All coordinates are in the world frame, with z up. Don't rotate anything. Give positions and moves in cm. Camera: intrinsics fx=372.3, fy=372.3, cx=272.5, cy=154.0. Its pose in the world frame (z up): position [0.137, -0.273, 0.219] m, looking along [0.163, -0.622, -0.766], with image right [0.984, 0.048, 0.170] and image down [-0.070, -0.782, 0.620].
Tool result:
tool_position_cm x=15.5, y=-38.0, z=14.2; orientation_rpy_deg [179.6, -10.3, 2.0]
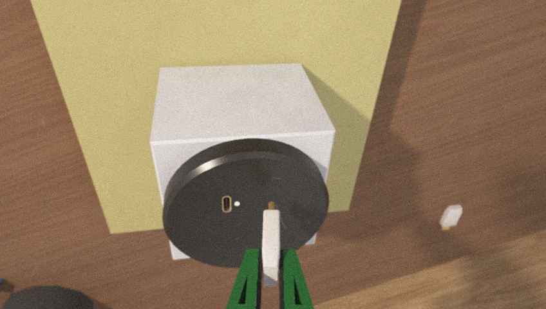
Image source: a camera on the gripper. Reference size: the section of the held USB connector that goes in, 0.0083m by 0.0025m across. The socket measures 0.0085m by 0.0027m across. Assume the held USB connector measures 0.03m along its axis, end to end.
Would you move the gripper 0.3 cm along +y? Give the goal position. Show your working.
Now at x=15.5, y=-38.0, z=14.2
Move by x=0.0, y=0.3, z=0.0
x: 15.5 + 0.0 = 15.5
y: -38.0 + 0.3 = -37.7
z: 14.2 + 0.0 = 14.2
So: x=15.5, y=-37.7, z=14.2
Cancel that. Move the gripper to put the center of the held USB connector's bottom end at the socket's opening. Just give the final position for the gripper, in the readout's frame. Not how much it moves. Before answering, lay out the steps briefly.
Now at x=15.5, y=-38.0, z=14.2
Move by x=-1.7, y=-0.4, z=-0.9
x: 15.5 - 1.7 = 13.8
y: -38.0 - 0.4 = -38.4
z: 14.2 - 0.9 = 13.3
So: x=13.8, y=-38.4, z=13.3
